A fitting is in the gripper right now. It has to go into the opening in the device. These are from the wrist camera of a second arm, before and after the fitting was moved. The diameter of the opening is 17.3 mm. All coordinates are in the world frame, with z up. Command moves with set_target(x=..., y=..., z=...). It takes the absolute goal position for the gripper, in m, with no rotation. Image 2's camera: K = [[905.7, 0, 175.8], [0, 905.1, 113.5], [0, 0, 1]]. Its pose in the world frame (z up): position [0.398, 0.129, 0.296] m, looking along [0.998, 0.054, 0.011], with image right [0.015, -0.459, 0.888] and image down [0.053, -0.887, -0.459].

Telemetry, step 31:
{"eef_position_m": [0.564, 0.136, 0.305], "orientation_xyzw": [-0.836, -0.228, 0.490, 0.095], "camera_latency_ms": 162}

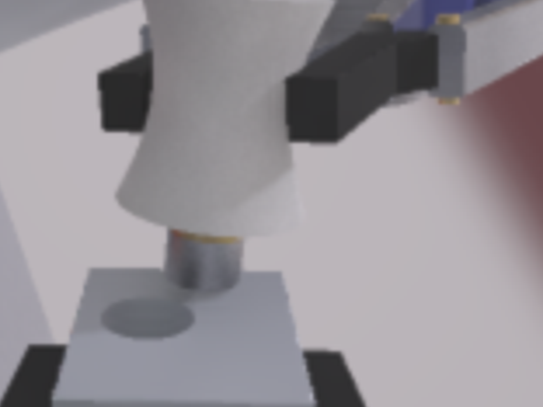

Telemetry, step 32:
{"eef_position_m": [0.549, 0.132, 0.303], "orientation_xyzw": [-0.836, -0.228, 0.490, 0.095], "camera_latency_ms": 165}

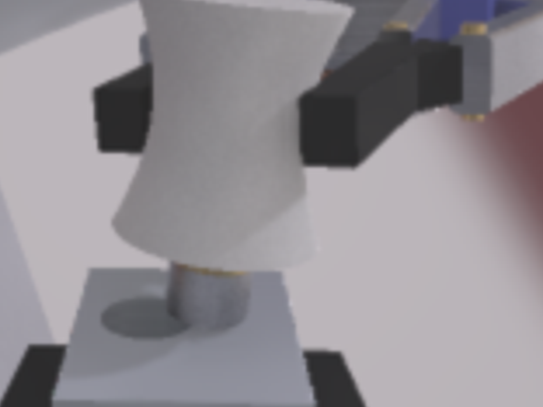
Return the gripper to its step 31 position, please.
set_target(x=0.564, y=0.136, z=0.305)
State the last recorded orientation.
[-0.836, -0.228, 0.490, 0.095]
